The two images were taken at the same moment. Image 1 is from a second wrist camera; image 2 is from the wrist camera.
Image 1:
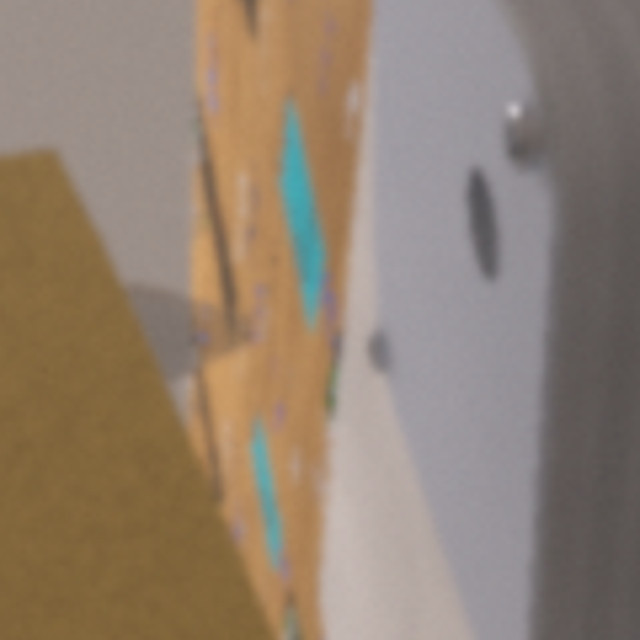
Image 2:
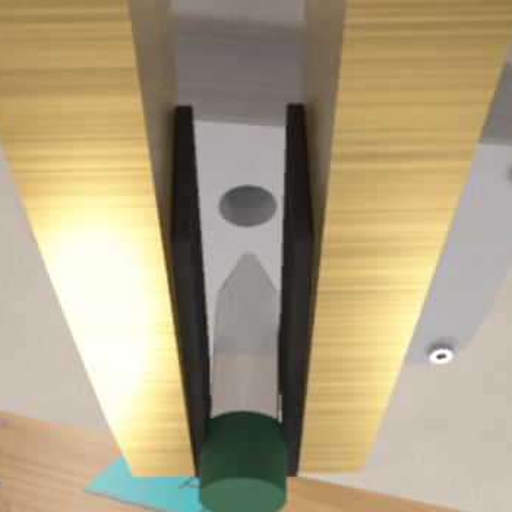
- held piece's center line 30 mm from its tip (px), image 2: (243, 460)
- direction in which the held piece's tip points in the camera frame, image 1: [0.99, -0.10, -0.09]
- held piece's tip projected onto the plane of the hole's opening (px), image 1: (521, 293)
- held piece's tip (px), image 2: (249, 257)
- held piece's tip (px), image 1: (247, 328)
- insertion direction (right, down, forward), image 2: [-0.02, -0.82, 0.58]
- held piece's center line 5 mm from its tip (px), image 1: (176, 335)
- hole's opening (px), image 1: (483, 225)
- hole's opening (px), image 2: (247, 206)
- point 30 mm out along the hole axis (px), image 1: (81, 278)
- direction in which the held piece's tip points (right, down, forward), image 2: [0.02, -0.82, 0.57]
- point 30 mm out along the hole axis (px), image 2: (251, 371)
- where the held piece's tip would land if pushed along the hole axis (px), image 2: (246, 155)

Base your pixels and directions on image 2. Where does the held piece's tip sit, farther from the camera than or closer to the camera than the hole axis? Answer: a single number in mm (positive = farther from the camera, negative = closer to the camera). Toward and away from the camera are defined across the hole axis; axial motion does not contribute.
-10

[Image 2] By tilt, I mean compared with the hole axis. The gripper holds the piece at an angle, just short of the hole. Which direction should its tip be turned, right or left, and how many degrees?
Left, 2 degrees

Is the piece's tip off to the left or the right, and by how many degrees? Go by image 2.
The right, 2°
